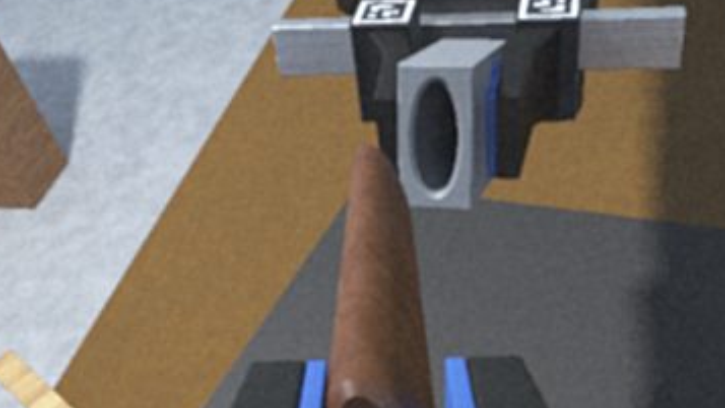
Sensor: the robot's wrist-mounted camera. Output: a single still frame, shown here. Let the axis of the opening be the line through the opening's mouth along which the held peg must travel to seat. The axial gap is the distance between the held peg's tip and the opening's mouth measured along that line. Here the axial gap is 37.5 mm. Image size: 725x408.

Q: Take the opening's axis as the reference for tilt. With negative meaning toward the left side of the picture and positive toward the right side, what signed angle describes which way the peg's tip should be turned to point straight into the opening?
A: +16°

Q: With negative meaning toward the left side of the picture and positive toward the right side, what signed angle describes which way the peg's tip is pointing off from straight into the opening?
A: -16°

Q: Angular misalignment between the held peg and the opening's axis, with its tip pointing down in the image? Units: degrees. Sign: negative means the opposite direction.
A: 1

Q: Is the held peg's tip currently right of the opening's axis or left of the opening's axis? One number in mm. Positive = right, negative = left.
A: -3

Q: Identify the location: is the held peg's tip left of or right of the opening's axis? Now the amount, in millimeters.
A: left, 3 mm

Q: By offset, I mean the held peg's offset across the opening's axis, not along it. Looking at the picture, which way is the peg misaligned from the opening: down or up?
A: Down

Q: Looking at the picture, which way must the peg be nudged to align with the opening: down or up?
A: Up

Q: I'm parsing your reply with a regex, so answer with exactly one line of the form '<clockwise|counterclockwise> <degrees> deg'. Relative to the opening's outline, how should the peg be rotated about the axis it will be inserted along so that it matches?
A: clockwise 16 deg
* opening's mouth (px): (435, 139)
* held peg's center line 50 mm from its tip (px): (384, 282)
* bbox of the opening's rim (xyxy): [412, 82, 457, 193]
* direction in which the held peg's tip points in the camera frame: [-0.01, -0.45, 0.89]
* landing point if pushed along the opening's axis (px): (423, 164)
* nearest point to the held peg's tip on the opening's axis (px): (394, 176)
